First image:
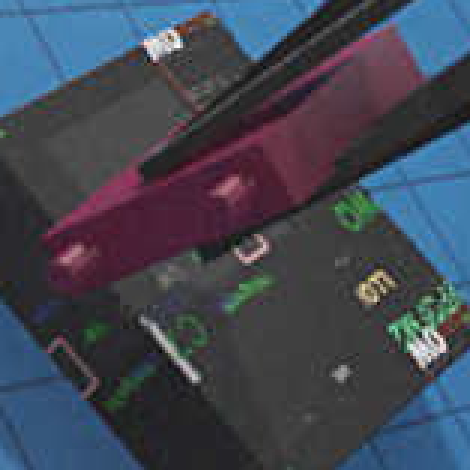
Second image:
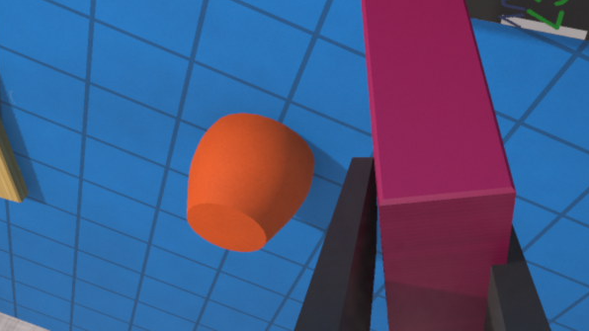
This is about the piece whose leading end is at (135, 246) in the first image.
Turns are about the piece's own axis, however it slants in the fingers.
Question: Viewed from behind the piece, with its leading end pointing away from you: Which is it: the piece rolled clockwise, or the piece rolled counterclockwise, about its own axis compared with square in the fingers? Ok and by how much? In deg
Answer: 6° counterclockwise
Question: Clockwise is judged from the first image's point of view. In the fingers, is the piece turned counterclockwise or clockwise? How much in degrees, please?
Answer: 6° clockwise
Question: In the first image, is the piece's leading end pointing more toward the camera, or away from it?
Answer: toward
